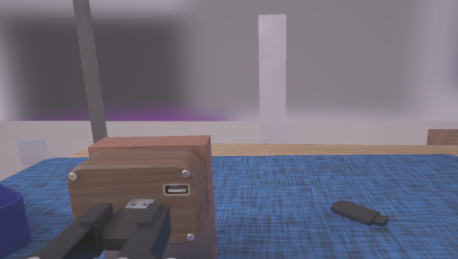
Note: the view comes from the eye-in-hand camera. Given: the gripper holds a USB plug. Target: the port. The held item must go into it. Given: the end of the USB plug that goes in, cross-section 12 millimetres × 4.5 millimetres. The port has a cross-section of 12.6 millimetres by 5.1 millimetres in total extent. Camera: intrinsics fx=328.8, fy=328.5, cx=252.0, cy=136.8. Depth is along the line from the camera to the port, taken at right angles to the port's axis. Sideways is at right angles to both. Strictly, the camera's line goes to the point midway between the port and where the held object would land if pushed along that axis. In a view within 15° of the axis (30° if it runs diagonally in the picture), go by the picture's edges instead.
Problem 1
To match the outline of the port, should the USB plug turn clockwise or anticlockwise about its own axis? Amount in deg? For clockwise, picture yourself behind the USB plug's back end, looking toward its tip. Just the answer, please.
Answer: 1.8° anticlockwise
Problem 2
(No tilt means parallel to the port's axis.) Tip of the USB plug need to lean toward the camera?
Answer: No
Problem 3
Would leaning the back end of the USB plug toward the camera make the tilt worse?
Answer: No
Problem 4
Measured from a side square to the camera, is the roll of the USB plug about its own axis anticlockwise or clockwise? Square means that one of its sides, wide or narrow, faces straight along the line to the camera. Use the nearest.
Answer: anticlockwise
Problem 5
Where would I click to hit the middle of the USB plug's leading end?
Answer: (143, 203)
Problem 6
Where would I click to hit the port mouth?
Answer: (176, 189)
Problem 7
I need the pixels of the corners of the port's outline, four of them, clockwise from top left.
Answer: (164, 185), (187, 185), (188, 193), (165, 194)
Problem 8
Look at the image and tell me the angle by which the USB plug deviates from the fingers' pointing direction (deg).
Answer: 3.7
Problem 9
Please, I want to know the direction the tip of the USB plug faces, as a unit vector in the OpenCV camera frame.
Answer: [0.00, -0.30, 0.96]
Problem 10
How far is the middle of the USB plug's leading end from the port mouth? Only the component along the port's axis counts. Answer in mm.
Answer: 17 mm
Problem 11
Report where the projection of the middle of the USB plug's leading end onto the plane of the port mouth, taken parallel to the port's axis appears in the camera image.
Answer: (152, 189)
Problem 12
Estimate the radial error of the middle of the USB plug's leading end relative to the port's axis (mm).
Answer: 13
